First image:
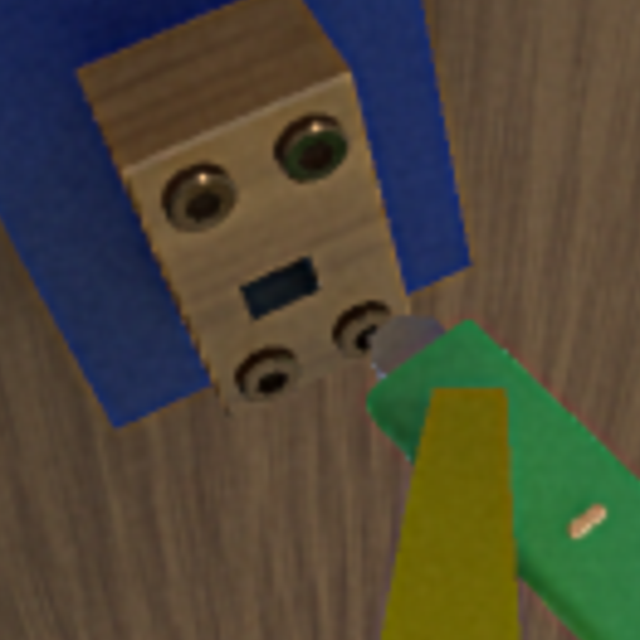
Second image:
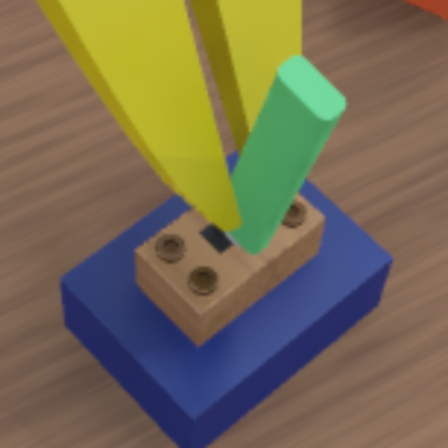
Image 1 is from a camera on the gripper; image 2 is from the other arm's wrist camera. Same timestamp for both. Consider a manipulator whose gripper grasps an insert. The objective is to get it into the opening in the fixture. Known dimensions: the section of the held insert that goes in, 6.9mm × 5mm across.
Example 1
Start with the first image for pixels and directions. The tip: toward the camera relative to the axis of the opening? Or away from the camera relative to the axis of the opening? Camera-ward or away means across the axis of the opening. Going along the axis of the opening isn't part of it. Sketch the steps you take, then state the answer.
The first image: tip at (386, 333), opening at (280, 288)
The second image: tip at (237, 238), opening at (218, 236)
Let g be the gap along the axis, d the offset away from the first image's camera, and s the offset to the right in the first image
s ≈ 6.4 mm
In the first image it looks 8.2 mm out along the axis: 0.75 g + 0.66 d - 0.02 s = 8.2
In the second image it looks 0.0 mm out along the axis: 0.52 g - 0.69 d - 0.5 s = 0.0
Solving: g = 9.1 mm, d = 2.2 mm
Answer: away
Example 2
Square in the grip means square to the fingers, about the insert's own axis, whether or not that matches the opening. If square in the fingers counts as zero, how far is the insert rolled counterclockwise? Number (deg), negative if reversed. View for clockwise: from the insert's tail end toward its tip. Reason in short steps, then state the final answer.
Across its tip, its midline runs from (371, 344) to (401, 322)
Square in the fingers, that would run from (371, 342) to (401, 324)
So it's rolled about 8° counterclockwise
Answer: +8
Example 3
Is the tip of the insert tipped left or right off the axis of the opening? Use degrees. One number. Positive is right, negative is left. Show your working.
Tip at (386, 333)
30 mm back along its center line: (601, 550)
If it were straight, that would be at (539, 586)
The difference has a component of 72.6 px right
At about 12.36 px/mm, that's 72.6 / 12.36 = 5.9 mm
Its tail end leans asin(5.9 / 30) = 11° that way, so its tip points left
Answer: -11
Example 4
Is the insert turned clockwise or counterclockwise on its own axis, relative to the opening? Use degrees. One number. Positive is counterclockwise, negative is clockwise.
+3
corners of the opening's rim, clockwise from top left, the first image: (238, 286), (309, 254), (321, 290), (252, 321)
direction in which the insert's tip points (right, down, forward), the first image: [-0.63, -0.61, 0.48]
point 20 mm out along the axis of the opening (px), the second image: (222, 186)
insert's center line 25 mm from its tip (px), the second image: (260, 190)
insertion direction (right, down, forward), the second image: [-0.03, 0.51, 0.86]
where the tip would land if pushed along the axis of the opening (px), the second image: (234, 260)
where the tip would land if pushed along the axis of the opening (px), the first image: (347, 268)
